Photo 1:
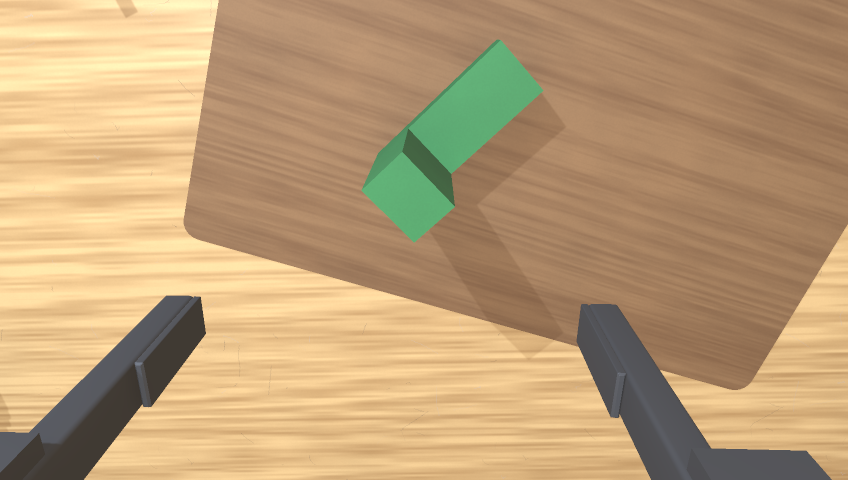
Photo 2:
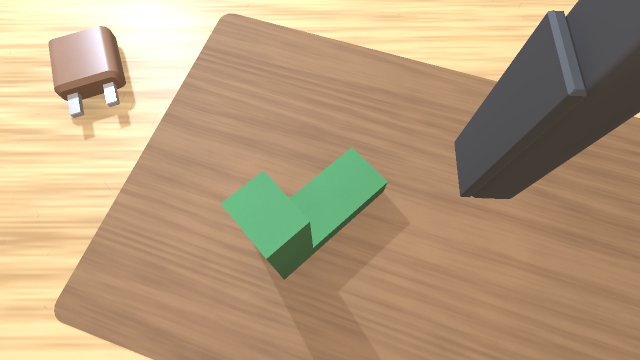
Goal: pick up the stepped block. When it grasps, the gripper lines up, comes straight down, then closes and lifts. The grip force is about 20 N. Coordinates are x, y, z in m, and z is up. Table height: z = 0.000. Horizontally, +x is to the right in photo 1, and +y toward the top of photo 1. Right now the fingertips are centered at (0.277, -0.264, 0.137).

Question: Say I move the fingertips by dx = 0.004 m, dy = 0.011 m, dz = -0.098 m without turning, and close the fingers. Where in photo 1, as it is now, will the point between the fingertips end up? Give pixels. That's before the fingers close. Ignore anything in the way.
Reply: (415, 180)

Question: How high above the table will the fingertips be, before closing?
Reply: 0.039 m

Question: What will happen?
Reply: It's held firmly, and lifts cleanly.
